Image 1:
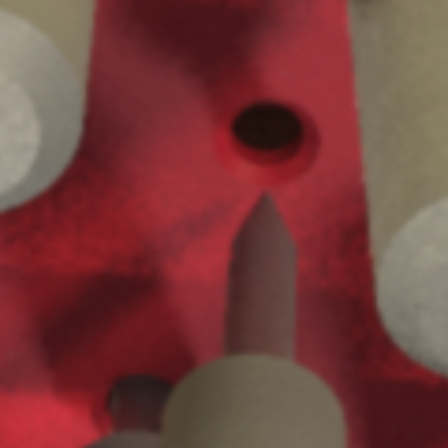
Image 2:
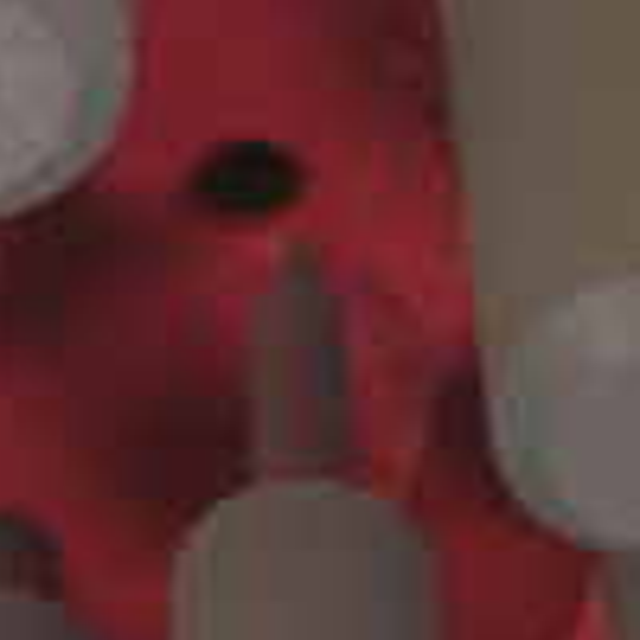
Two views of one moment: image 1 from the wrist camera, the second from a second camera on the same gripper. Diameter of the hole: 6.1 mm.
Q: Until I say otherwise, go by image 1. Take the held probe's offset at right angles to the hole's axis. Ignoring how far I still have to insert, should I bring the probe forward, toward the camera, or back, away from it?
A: I should bring it forward.
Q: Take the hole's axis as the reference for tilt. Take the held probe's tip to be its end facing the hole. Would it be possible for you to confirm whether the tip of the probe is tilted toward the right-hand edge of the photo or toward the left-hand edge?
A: It is tilted toward the right-hand edge.
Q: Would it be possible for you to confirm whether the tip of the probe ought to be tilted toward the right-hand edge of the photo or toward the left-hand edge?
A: It ought to be tilted toward the left-hand edge.
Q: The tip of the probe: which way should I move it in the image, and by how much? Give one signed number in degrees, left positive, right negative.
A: 3°
